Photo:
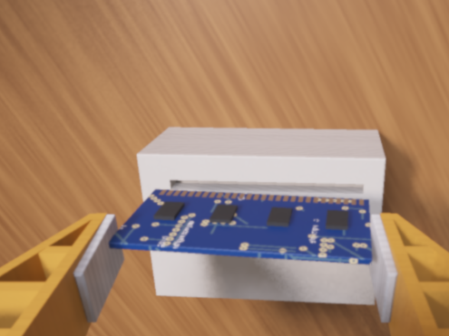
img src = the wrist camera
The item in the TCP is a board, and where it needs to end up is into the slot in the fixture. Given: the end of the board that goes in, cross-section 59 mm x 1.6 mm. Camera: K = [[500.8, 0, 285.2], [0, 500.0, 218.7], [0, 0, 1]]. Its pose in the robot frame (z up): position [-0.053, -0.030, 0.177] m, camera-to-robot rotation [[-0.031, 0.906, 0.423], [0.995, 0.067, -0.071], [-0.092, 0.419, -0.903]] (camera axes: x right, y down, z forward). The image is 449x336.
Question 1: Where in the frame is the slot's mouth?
[265, 186]
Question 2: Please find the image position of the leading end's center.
[259, 196]
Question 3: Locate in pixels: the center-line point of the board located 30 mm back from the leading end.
[236, 251]
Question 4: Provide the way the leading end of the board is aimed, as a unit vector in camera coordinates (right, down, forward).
[0.12, -0.45, 0.89]
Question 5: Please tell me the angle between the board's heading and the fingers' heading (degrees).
9°
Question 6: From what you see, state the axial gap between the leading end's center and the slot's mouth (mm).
18.5 mm
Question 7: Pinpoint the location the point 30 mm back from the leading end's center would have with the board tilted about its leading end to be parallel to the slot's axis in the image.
[240, 247]
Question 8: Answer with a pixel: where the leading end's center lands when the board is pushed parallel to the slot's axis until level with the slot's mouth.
[268, 173]
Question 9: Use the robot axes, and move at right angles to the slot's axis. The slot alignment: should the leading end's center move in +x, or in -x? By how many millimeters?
+x, 4.4 mm
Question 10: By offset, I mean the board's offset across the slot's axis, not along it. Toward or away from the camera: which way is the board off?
Toward the camera
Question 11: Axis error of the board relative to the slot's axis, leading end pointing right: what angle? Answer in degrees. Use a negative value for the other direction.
+1
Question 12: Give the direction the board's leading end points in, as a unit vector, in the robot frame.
[-0.04, 0.03, -1.00]
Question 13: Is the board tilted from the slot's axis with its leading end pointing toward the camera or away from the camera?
Toward
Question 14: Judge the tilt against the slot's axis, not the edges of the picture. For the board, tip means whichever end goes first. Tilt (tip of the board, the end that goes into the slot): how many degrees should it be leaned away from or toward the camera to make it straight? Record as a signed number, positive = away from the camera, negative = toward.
2°
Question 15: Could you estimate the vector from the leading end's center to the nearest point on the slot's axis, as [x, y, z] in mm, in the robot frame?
[4.4, -0.8, 0.0]
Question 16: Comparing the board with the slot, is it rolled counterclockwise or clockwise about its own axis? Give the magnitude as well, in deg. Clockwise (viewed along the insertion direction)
Clockwise, 1°
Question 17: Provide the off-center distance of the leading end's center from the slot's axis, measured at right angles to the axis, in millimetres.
4.5 mm
